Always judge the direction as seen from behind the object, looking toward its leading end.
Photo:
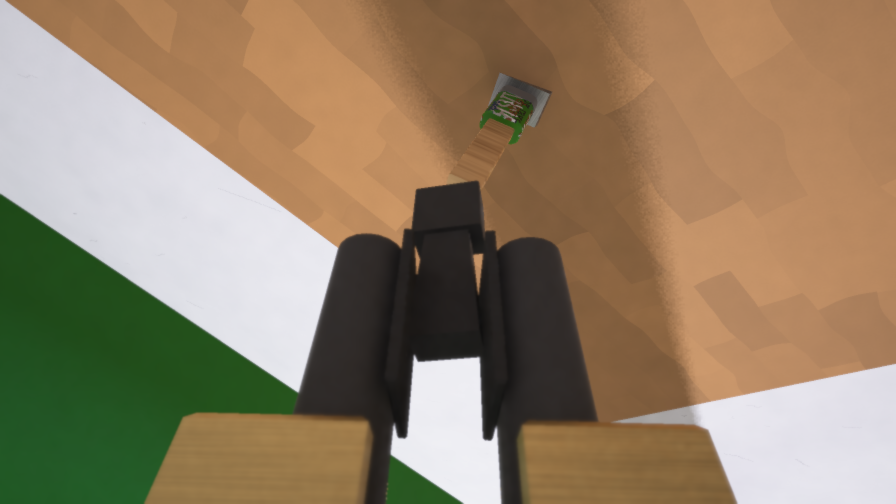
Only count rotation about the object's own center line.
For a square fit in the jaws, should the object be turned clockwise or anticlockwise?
Clockwise

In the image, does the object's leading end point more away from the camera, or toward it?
Away
